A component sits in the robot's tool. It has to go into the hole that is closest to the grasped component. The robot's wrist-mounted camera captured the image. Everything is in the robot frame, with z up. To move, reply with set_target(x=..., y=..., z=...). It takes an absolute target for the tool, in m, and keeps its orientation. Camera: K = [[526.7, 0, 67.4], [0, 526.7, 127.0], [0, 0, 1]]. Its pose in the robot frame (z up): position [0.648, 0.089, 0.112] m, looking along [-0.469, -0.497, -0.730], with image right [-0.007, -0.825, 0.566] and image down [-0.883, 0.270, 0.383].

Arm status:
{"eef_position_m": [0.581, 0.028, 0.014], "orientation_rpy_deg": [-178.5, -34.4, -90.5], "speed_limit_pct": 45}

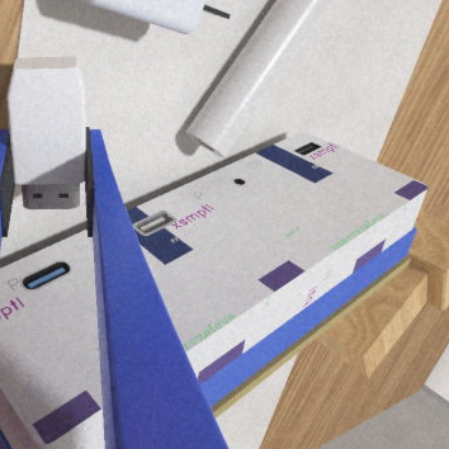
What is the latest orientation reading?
[-178.5, -34.4, -90.5]
